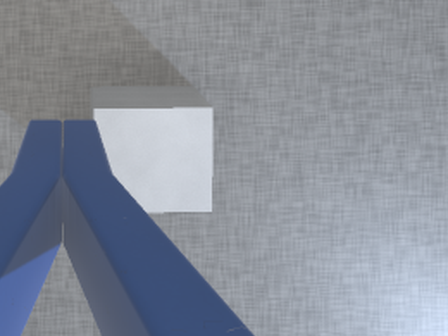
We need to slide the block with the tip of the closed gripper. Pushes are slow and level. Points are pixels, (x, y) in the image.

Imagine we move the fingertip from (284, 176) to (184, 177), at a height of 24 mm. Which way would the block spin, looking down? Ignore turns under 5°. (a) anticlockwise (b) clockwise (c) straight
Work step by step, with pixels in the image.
In the image, it goes mostly left.
The center of mass is at (147, 145).
The push's line passes below the center of mass.
Pushing left, below the center of mass, turns it clockwise.
Answer: b
